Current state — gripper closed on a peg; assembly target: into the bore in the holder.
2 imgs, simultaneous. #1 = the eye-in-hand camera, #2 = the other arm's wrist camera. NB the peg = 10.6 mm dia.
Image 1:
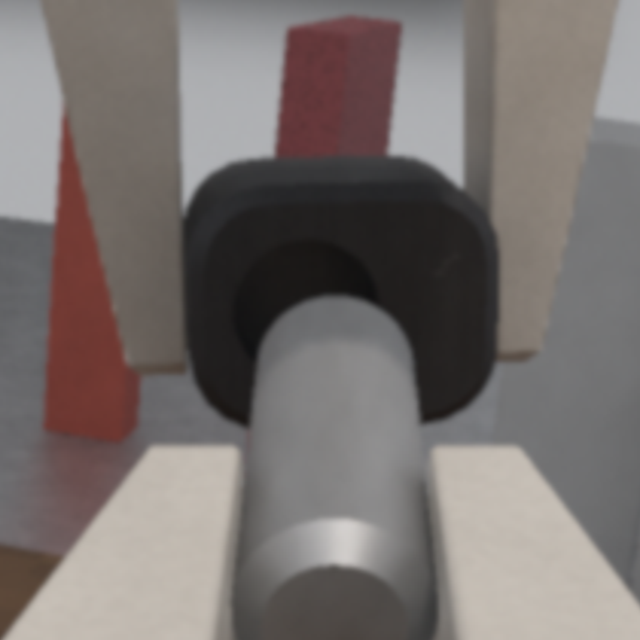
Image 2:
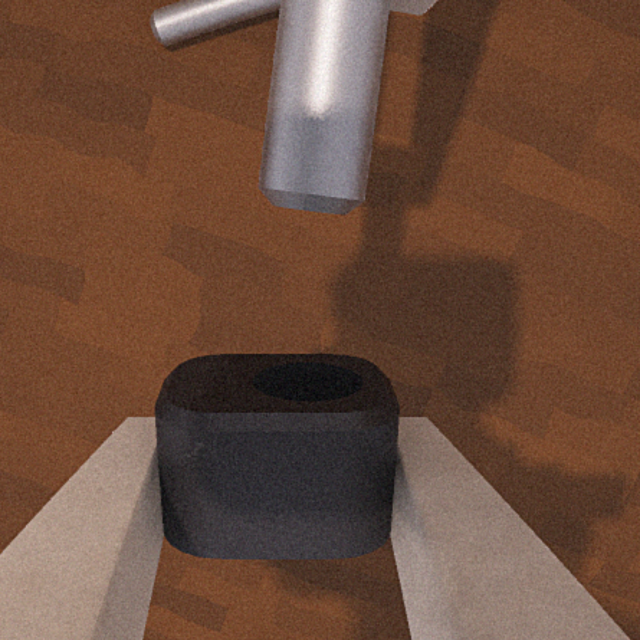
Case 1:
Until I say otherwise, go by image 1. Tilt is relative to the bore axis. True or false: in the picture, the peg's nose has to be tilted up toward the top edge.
False

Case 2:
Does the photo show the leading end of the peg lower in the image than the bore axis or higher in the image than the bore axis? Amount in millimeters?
1 mm higher

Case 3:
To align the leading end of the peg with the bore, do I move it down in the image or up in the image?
down

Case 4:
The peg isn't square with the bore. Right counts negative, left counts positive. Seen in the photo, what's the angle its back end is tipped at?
7°
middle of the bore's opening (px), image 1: [306, 312]
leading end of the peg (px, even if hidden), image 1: [335, 361]
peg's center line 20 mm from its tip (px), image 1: [335, 486]
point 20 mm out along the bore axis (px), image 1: [336, 380]
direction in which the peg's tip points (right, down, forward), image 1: [0.00, -0.43, 0.90]
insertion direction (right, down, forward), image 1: [-0.12, -0.32, 0.94]
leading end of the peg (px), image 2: [309, 209]
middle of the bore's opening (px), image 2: [307, 380]
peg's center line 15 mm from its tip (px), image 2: [328, 62]
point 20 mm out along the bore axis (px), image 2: [310, 194]
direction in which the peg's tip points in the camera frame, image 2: [-0.12, 0.95, 0.30]
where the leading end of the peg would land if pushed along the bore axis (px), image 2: [307, 383]
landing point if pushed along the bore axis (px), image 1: [307, 300]

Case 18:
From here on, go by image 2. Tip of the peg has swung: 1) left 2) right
1
